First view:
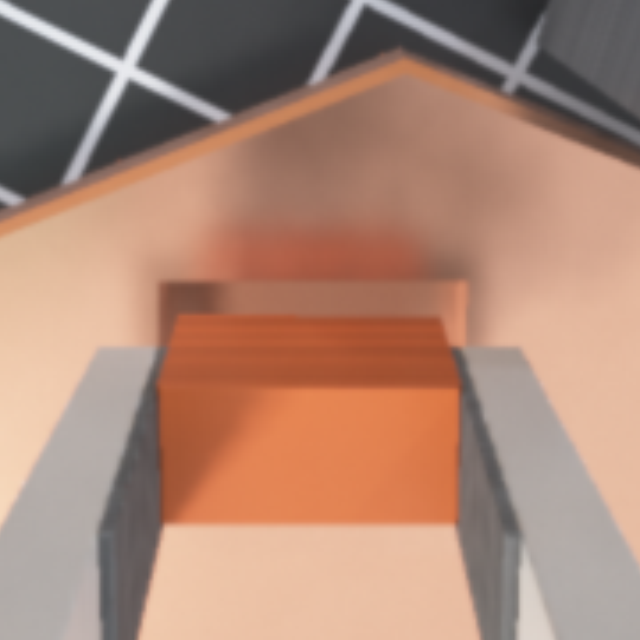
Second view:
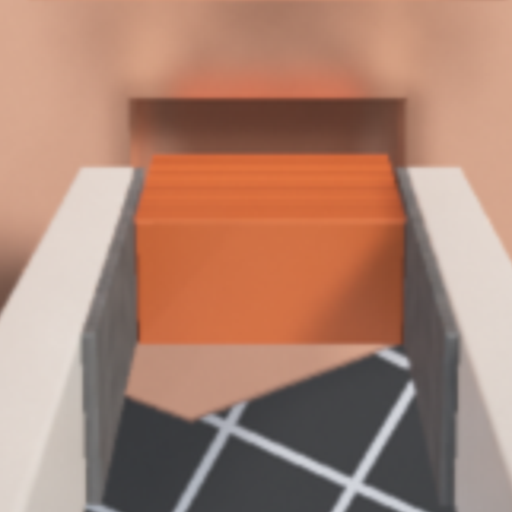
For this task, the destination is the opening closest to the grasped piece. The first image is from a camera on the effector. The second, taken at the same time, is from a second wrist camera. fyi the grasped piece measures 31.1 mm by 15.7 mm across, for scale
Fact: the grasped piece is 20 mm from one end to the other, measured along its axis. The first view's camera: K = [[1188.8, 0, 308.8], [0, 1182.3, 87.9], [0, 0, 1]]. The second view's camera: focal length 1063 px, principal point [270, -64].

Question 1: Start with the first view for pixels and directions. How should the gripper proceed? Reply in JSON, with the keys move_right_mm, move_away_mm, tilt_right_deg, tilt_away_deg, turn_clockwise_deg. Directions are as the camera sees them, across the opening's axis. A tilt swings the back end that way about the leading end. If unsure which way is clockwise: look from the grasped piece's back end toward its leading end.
{"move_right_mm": 0.4, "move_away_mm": 2.0, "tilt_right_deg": 0, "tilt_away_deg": 0, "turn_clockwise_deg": 0}
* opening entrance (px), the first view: [312, 368]
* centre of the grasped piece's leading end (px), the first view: [309, 376]
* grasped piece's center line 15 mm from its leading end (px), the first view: [309, 433]
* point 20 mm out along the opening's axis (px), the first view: [312, 442]
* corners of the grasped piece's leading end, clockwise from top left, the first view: [178, 314], [440, 314], [437, 437], [181, 437]
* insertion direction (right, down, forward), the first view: [0.00, -0.17, 0.98]
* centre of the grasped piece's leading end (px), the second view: [270, 209]
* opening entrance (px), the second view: [267, 175]
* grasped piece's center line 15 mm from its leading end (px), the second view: [270, 262]
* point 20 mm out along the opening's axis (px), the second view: [267, 239]
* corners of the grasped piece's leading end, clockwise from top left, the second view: [153, 154], [386, 154], [384, 263], [155, 263]
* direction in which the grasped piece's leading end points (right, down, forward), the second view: [0.00, -0.17, 0.98]
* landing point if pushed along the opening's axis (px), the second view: [270, 188]
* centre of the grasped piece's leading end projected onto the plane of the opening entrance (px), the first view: [309, 354]
